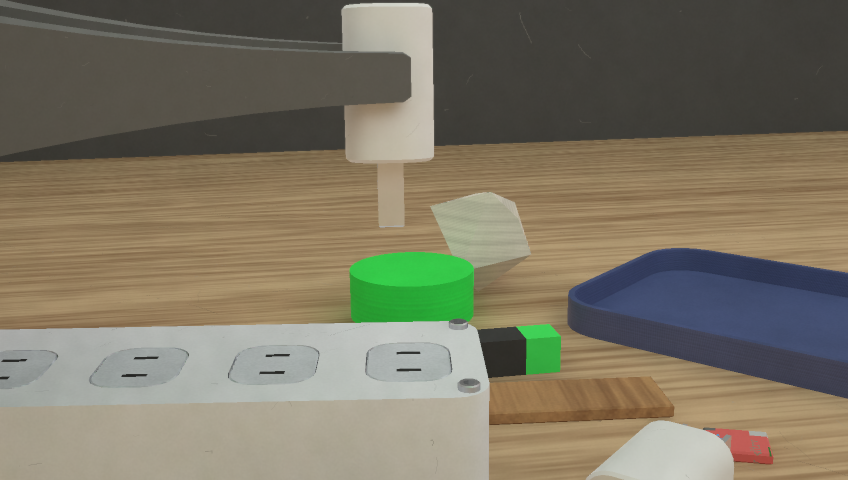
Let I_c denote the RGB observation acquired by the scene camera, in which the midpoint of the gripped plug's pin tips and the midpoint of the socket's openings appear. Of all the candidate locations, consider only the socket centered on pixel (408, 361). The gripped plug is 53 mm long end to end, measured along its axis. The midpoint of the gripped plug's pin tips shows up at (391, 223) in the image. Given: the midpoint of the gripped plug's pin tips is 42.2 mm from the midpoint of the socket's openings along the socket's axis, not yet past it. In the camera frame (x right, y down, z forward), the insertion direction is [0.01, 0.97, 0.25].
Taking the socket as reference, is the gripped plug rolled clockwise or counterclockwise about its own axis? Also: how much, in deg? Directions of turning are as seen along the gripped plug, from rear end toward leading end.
counterclockwise, 2°
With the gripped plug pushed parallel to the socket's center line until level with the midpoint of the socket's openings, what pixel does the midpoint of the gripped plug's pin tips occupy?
(394, 379)
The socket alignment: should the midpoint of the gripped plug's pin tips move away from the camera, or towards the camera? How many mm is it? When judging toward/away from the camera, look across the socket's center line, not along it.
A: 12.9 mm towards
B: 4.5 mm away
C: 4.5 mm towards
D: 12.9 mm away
D
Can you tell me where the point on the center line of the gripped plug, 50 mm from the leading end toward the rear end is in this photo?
(386, 19)
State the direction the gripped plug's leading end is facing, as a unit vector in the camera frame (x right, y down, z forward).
[0.02, 0.99, 0.16]
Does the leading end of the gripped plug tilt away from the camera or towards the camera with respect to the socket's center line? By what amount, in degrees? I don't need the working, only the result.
towards, 5°
